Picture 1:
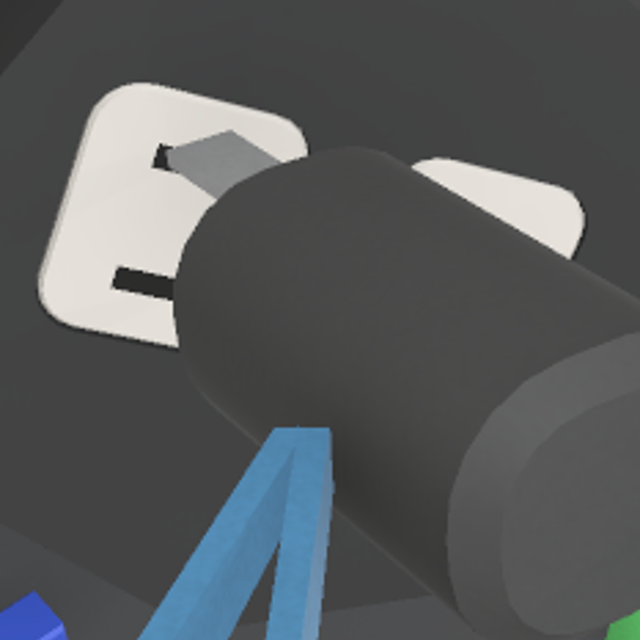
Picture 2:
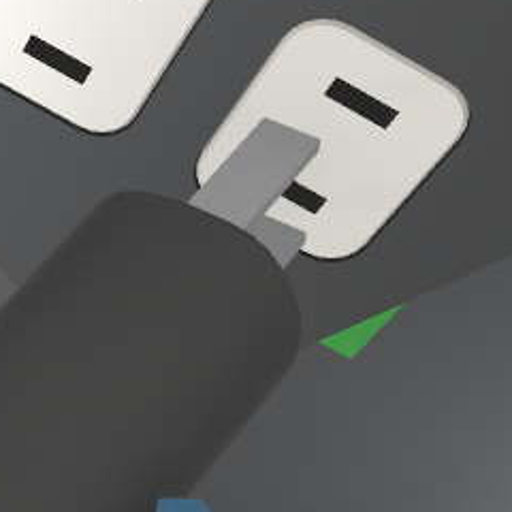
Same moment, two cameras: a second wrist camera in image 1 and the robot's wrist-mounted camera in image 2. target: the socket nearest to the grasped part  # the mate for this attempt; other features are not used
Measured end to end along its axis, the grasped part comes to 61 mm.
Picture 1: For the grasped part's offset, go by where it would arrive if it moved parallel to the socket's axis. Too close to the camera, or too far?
Too close.
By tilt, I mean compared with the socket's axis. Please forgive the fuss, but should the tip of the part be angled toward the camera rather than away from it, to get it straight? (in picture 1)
Yes
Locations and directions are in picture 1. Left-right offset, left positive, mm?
-3.3 mm
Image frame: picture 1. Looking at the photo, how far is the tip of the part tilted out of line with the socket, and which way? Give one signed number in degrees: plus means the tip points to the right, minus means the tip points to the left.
-20°
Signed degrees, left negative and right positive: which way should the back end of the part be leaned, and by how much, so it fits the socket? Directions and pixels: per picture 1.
-20°
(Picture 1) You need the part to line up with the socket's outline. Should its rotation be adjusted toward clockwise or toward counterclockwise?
It should be adjusted toward clockwise.
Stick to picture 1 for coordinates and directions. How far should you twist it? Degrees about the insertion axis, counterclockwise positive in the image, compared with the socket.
-24
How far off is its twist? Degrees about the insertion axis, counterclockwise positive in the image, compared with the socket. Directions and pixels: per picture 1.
+24
